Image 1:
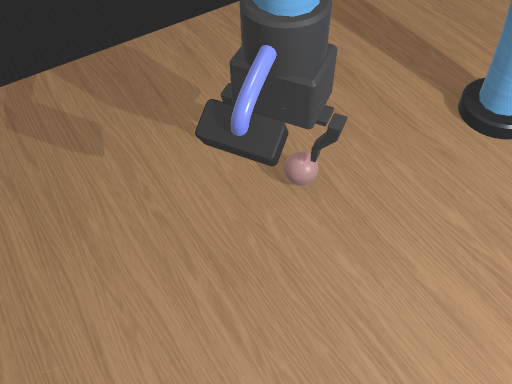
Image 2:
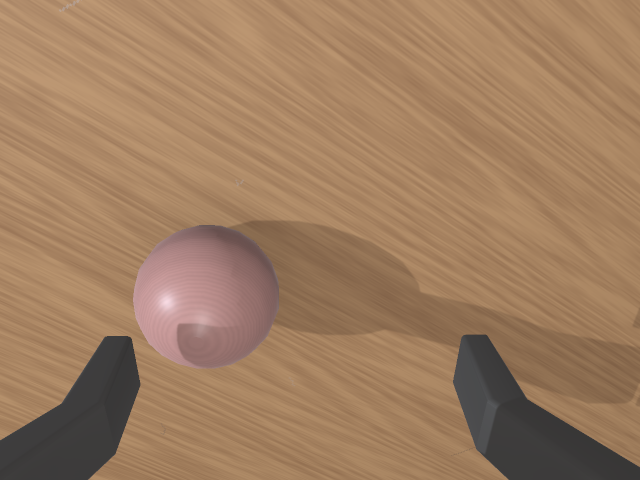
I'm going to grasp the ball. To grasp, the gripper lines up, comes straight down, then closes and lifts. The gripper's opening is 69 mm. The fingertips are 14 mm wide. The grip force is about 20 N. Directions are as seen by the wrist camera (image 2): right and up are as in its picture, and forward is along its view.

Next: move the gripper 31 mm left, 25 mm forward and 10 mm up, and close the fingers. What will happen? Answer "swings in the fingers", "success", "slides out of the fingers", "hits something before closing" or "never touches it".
success

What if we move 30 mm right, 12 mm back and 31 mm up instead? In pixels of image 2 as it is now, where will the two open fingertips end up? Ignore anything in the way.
[269, 214] and [625, 215]

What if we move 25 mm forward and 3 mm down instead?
[168, 352] and [433, 351]

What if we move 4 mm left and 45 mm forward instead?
[176, 327] and [407, 326]
